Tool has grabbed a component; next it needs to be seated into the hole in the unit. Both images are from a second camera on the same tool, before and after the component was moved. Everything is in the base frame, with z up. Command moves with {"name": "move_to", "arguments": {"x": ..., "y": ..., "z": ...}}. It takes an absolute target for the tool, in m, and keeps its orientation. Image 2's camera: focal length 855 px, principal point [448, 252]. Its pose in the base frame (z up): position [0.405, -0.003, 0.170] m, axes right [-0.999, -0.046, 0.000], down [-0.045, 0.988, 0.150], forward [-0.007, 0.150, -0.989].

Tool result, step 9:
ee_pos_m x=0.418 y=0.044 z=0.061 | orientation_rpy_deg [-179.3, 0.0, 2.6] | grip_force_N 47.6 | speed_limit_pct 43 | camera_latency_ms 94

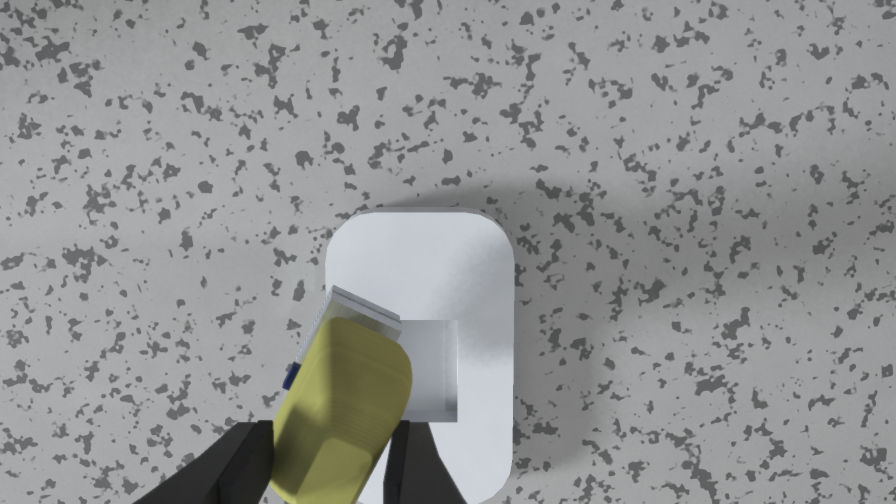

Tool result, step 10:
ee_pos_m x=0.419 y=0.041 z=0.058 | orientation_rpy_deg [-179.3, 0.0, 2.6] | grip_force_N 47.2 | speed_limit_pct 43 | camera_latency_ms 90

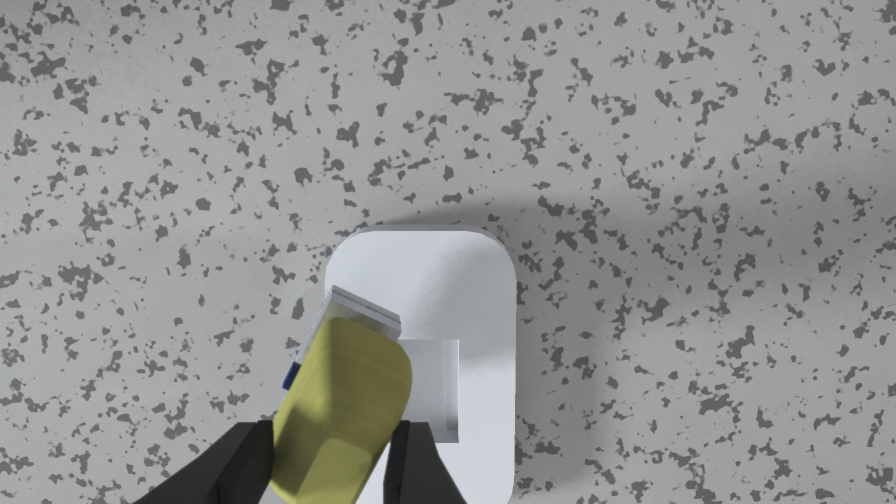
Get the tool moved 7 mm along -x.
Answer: {"name": "move_to", "arguments": {"x": 0.412, "y": 0.041, "z": 0.058}}
